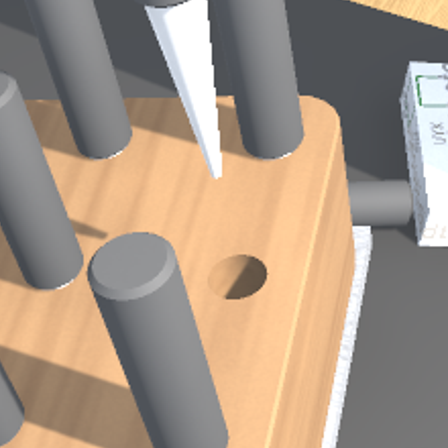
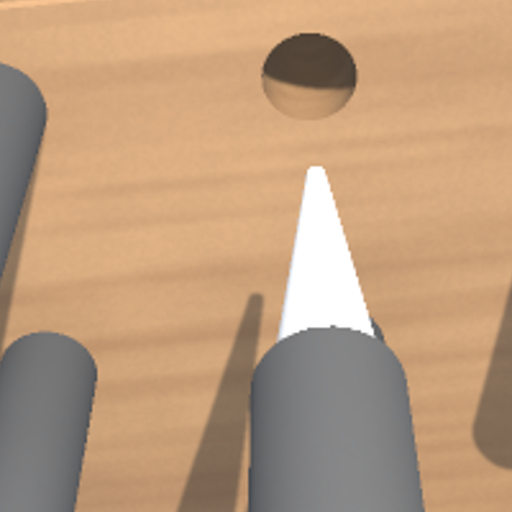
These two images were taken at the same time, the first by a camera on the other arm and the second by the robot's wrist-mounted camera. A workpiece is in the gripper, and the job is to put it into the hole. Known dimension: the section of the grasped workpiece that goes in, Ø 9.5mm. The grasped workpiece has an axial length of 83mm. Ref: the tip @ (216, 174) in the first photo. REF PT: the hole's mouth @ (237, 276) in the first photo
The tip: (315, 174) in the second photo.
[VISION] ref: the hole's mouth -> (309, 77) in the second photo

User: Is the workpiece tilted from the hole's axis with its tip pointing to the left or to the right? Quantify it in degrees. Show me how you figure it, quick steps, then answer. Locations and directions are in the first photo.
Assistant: Tip at (216, 174)
30 mm back along its center line: (181, 26)
If it were straight, that would be at (181, 26)
The difference has a component of 0.1 px to the left
At about 6.77 px/mm, that's 0.1 / 6.77 = 0.0 mm
Its rear end leans asin(0.0 / 30) = 0° that way
Final answer: 0 degrees
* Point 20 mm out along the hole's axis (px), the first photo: (219, 200)
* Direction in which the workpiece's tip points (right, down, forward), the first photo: [0.25, 0.63, 0.73]
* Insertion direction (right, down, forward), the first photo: [0.25, 0.63, 0.73]
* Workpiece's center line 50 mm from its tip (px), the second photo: (334, 485)
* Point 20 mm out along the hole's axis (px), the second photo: (314, 153)
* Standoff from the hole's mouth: 26.3 mm
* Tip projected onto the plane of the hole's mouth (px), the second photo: (309, 71)
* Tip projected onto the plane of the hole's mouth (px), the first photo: (241, 277)
